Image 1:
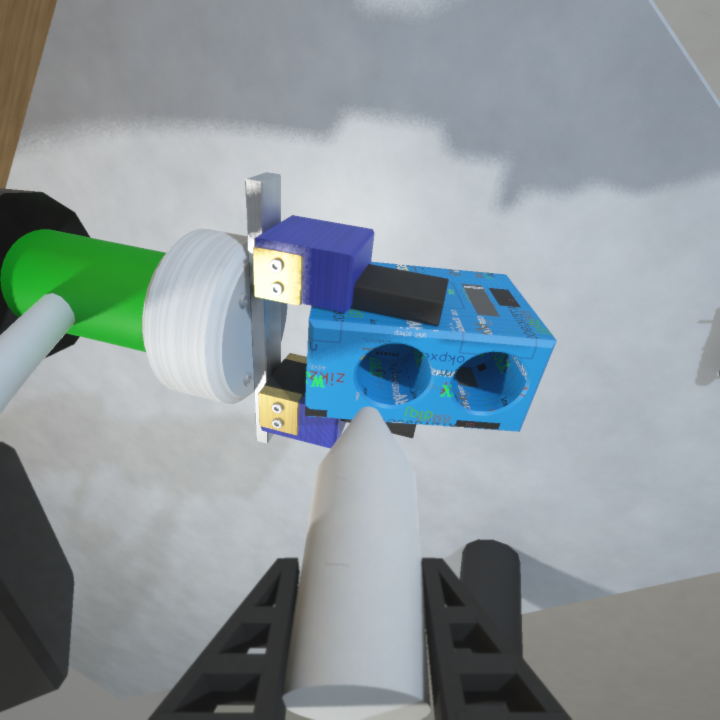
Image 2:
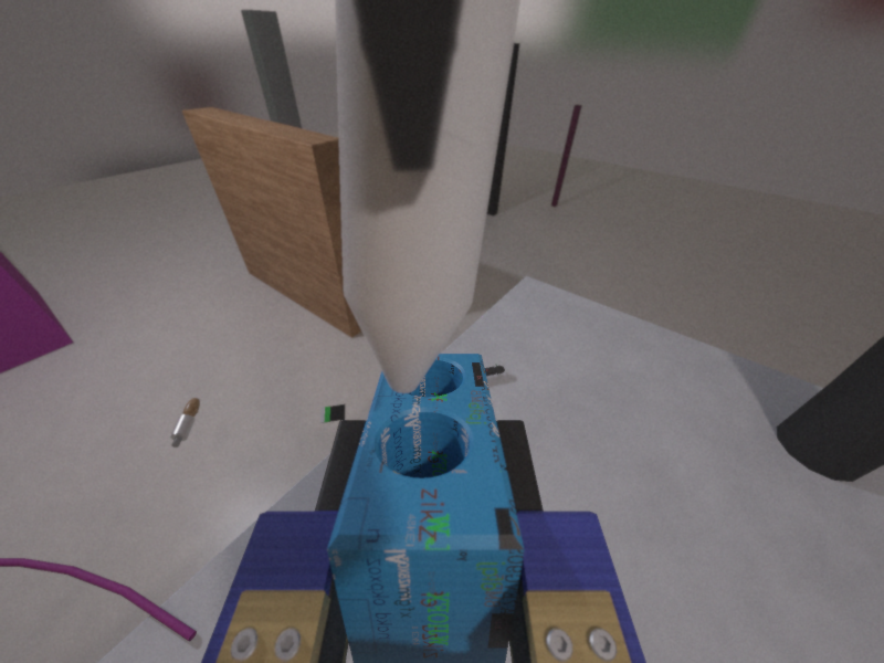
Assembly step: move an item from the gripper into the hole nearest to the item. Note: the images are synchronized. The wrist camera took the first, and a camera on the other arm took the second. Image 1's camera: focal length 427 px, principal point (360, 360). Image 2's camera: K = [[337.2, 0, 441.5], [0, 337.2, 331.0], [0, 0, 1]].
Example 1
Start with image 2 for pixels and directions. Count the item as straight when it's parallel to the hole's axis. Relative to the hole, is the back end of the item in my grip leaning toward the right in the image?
Yes
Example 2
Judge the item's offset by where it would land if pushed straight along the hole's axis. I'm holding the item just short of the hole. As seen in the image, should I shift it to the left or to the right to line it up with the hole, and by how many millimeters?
To the right, 4.6 mm
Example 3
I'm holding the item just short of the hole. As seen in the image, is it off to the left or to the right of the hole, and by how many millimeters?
To the left, 4.6 mm
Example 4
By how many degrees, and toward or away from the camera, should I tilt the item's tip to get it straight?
3 degrees, toward the camera.
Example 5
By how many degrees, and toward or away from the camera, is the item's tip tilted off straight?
3 degrees, away from the camera.
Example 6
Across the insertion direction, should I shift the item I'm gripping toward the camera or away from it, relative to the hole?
I should shift it away from the camera.
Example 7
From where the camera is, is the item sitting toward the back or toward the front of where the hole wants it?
front
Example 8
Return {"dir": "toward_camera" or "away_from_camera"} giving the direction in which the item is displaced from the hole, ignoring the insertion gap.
{"dir": "toward_camera"}
